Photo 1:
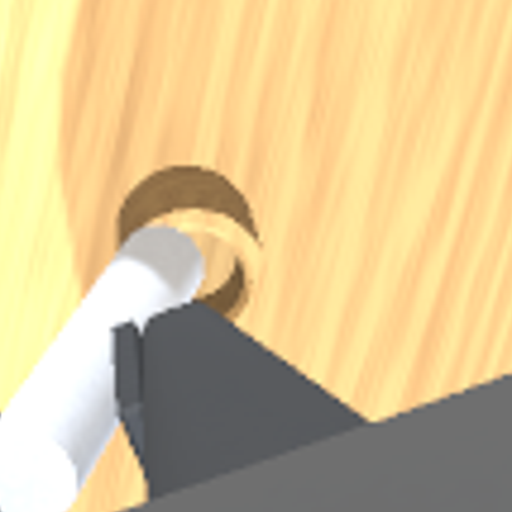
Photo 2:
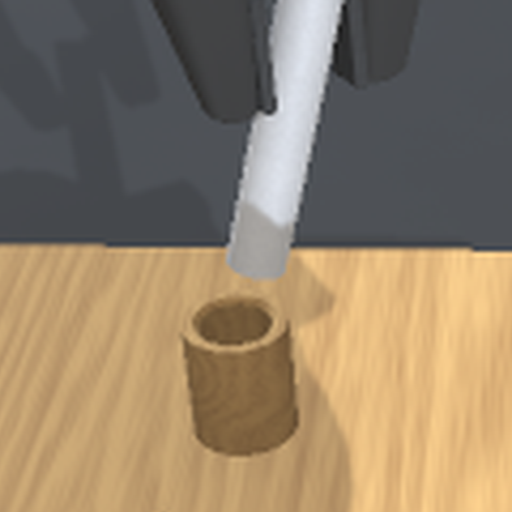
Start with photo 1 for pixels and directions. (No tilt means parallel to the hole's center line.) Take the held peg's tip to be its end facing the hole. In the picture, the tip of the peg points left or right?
right

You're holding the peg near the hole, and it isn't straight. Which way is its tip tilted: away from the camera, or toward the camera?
toward

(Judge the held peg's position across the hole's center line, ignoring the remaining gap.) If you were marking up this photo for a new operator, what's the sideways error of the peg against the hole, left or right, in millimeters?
Left, 2.5 mm

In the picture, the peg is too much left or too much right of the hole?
Too much left

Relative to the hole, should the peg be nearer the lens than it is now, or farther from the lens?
Farther
